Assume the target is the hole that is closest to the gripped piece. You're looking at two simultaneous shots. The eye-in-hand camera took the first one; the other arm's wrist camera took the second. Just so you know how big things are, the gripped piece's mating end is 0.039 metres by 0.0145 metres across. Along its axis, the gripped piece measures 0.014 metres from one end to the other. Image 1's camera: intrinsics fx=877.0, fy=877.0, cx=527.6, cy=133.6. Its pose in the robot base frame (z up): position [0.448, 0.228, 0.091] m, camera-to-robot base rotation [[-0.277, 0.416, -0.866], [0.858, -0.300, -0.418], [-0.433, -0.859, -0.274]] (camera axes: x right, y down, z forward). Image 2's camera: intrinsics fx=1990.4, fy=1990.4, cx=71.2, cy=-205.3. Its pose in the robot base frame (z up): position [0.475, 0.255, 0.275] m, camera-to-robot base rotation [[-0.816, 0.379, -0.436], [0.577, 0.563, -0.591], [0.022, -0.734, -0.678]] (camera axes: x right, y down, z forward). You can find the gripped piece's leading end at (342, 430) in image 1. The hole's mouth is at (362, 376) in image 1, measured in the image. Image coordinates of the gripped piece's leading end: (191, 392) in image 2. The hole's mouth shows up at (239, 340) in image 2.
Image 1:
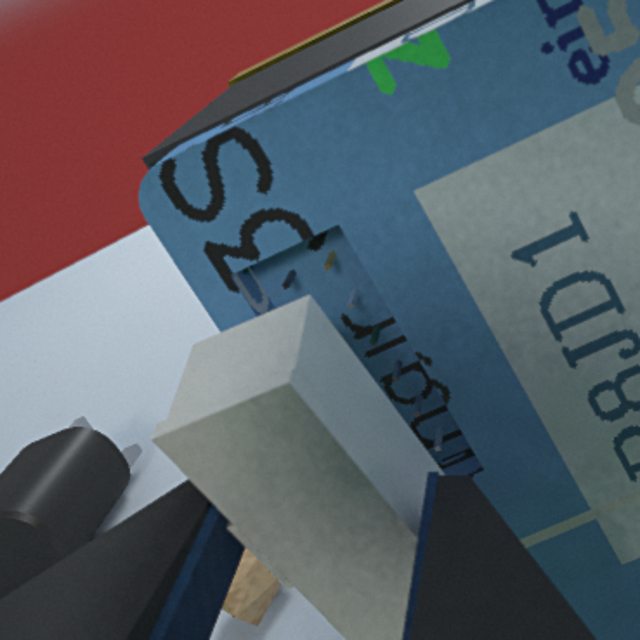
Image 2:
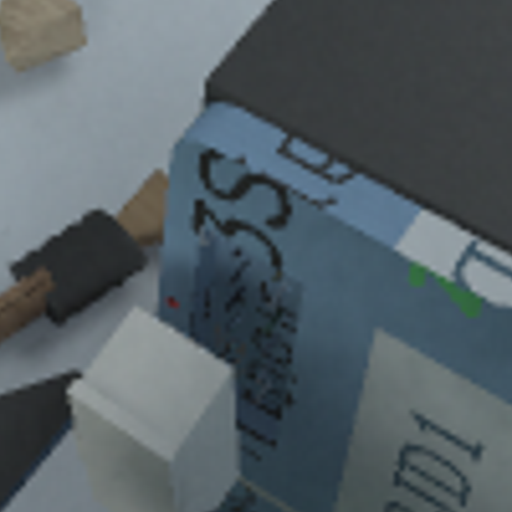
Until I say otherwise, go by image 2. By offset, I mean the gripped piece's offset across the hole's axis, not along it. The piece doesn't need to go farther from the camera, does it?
No, it doesn't.
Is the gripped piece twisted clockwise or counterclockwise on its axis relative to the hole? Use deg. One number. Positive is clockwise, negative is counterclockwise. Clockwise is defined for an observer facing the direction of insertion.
1
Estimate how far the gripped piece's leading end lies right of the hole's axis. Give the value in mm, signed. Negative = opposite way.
-1.1
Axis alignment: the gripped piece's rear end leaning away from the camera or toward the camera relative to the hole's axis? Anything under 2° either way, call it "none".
Away
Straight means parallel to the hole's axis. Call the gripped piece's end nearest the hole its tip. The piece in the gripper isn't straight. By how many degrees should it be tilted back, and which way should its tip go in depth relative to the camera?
12°, tip away from the camera
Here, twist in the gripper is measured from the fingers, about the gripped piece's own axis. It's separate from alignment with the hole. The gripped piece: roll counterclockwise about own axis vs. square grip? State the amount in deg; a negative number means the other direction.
24
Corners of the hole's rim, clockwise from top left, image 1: (229, 275), (338, 224), (484, 470), (383, 513)
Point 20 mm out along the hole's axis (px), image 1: (334, 479)
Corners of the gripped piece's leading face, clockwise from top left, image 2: (136, 302), (234, 367), (240, 473), (153, 414)
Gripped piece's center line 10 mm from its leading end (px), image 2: (147, 455)
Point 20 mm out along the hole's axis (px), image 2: (157, 453)
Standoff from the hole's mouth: 9.9 mm
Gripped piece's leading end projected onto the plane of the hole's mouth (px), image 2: (230, 338)
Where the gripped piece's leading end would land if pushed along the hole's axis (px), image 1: (355, 384)
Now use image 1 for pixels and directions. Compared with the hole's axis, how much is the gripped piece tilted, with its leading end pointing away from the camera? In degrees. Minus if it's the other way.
-10
